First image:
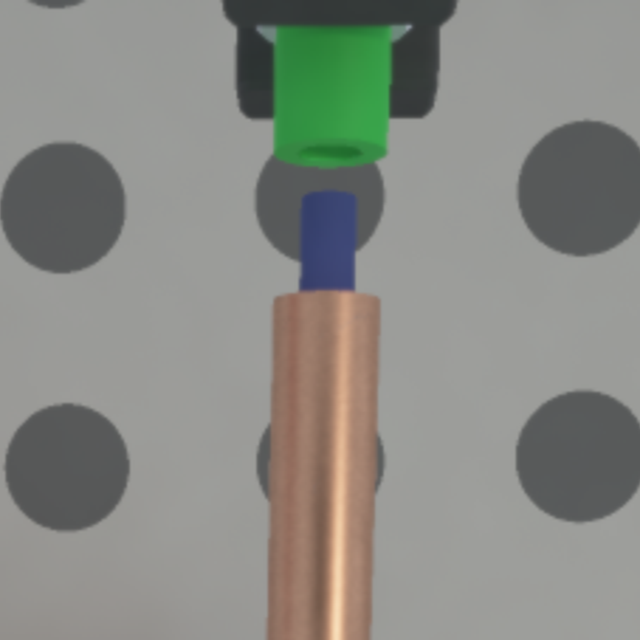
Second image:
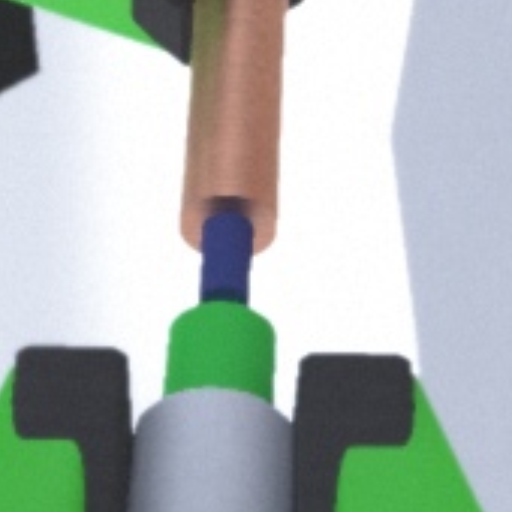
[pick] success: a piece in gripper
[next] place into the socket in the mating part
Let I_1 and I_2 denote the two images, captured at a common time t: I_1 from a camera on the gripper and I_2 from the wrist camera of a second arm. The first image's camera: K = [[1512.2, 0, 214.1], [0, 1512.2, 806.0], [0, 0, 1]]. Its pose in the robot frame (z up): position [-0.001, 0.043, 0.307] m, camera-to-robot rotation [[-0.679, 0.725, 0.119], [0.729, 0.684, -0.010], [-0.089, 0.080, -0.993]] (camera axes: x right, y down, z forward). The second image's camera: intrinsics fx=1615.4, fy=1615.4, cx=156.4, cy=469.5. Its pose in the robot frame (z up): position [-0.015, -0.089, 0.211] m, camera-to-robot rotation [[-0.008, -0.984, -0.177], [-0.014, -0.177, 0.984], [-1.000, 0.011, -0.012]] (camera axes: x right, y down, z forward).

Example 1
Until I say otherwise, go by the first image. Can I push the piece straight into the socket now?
Yes. It's lined up and straight, so push it straight in.
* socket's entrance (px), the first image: x=330, y=153
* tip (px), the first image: x=329, y=197
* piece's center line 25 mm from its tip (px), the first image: x=320, y=585
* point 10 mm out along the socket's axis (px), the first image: x=326, y=313
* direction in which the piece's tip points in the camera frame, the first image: [0.01, -0.99, -0.16]
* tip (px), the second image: x=223, y=303
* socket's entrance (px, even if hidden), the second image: x=222, y=335
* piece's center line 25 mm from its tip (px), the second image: x=238, y=40
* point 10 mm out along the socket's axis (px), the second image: x=230, y=220
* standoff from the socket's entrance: 2.7 mm
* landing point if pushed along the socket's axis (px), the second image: x=221, y=335
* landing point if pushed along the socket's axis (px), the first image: x=330, y=153
